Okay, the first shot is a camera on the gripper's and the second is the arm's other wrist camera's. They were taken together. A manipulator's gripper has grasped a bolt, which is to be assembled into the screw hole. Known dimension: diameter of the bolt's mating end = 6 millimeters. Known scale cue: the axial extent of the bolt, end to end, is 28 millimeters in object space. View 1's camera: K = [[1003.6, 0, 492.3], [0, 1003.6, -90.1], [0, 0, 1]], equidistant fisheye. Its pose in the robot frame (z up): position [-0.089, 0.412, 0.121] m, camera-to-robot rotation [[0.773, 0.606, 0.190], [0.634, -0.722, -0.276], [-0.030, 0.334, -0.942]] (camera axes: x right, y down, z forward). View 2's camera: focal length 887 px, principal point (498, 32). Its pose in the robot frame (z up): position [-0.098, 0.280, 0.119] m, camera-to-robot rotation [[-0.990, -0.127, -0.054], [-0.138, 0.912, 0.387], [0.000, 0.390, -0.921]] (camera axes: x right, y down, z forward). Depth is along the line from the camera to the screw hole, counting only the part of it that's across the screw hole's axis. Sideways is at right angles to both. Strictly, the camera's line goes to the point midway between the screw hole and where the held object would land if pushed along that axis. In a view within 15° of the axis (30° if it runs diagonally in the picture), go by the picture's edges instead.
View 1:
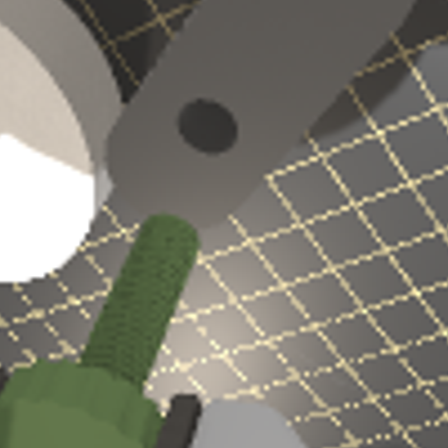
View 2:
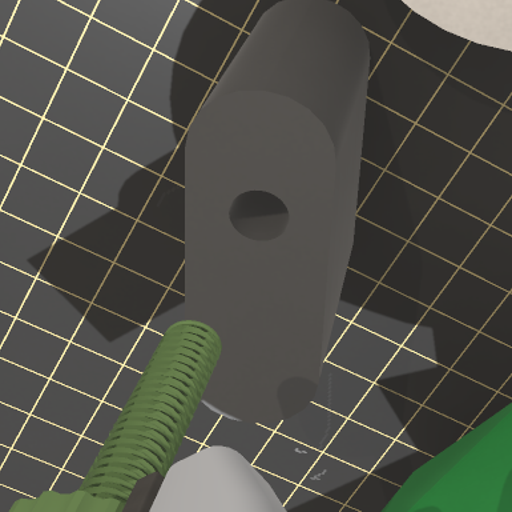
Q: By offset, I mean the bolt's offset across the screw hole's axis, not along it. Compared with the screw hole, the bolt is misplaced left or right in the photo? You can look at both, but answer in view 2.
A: Left

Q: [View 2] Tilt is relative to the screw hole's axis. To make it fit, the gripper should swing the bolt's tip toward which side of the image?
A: Left

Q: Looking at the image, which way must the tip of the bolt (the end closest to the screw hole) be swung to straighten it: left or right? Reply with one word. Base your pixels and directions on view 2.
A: left

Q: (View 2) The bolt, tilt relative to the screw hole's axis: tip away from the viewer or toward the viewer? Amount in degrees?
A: away, 1°

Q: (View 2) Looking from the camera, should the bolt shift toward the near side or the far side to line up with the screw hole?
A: Near side
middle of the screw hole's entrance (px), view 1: (207, 127)
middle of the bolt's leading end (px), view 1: (171, 236)
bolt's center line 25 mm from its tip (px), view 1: (85, 435)
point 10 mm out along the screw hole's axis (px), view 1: (181, 177)
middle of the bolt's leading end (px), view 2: (193, 342)
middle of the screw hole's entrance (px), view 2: (259, 215)
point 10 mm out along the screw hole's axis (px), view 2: (236, 269)
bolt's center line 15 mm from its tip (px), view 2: (131, 467)
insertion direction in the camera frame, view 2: [0.00, -0.39, 0.92]
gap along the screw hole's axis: 20.0 mm
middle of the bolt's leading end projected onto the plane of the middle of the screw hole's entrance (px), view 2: (246, 223)
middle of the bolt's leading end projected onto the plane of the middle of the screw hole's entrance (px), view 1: (224, 127)

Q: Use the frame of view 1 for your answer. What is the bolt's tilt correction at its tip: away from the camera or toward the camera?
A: The tip needs 2° away from the camera.

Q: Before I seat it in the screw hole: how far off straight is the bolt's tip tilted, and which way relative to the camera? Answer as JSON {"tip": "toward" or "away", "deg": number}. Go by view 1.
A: {"tip": "toward", "deg": 2}
